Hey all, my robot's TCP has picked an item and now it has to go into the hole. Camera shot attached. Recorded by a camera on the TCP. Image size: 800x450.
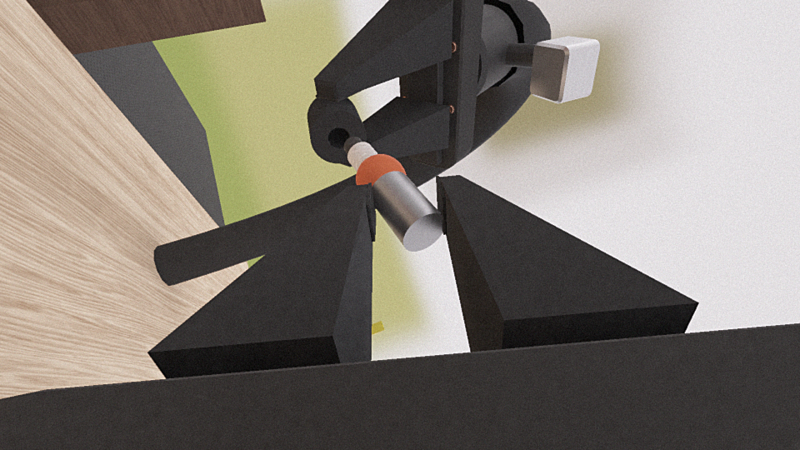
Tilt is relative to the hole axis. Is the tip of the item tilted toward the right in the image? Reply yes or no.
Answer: no
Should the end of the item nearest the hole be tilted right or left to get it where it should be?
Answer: right
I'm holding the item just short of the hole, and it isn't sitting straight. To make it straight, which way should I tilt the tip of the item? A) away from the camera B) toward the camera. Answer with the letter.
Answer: A
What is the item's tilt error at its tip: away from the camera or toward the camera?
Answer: The tip is off by 10° toward the camera.
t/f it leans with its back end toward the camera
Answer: false
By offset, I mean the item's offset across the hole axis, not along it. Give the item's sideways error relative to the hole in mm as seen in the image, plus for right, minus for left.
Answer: +4 mm
